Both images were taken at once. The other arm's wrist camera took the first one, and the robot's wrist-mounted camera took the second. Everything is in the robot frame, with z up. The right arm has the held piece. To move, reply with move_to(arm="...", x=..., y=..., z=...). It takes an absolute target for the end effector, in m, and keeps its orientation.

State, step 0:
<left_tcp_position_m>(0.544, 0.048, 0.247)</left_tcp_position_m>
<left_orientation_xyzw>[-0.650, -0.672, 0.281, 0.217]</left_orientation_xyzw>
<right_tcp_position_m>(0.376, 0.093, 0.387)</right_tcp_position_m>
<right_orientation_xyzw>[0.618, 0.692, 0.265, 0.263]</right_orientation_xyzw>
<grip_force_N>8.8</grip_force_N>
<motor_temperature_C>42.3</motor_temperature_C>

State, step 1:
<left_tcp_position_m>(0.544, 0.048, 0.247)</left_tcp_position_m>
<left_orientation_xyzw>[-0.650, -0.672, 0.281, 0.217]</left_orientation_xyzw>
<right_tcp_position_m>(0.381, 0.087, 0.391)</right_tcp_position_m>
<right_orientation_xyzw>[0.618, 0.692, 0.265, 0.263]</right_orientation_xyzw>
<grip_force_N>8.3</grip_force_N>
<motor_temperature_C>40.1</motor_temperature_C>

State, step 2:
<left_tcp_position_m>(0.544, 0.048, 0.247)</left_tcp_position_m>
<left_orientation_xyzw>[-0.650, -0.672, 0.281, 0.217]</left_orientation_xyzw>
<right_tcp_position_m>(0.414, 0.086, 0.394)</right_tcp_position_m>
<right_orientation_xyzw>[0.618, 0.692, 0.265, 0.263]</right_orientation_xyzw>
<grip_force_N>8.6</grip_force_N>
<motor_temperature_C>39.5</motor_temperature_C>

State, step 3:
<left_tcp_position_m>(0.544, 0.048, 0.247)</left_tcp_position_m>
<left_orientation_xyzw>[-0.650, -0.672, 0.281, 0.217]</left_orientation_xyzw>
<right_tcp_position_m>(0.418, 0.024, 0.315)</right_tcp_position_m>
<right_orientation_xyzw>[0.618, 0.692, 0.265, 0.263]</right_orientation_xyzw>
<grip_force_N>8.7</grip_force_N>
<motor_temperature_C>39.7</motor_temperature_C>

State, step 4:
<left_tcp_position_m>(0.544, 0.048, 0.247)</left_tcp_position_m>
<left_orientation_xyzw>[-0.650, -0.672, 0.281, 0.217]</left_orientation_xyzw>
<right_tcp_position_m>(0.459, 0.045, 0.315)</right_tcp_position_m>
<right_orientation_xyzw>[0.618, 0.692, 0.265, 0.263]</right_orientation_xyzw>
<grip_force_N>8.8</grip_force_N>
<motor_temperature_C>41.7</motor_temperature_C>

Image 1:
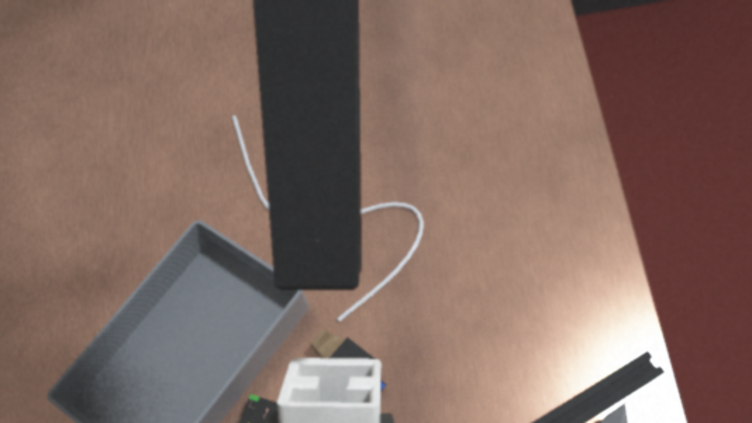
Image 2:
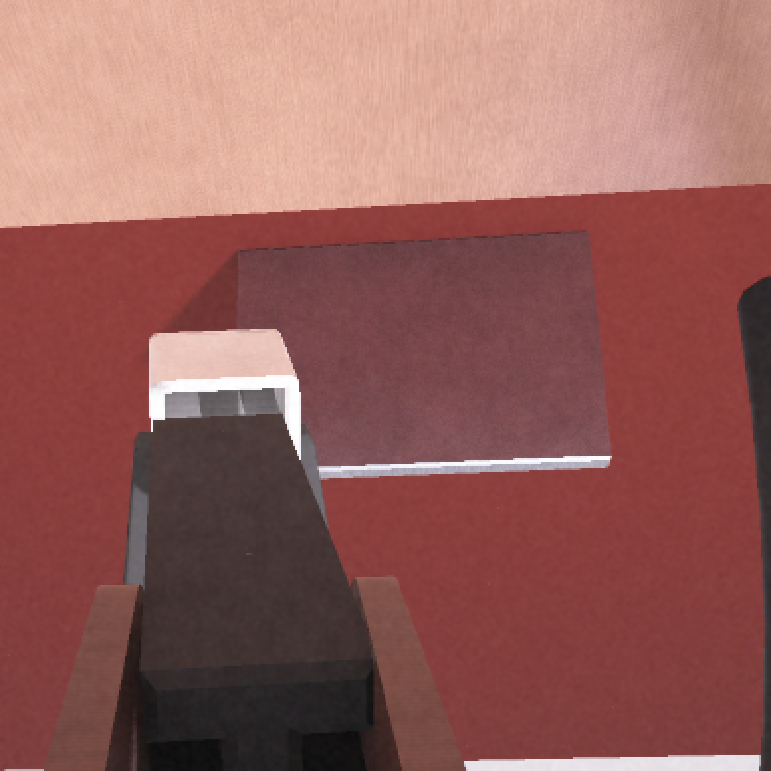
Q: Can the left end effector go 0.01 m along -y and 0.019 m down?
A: move_to(arm="left", x=0.544, y=0.038, z=0.228)
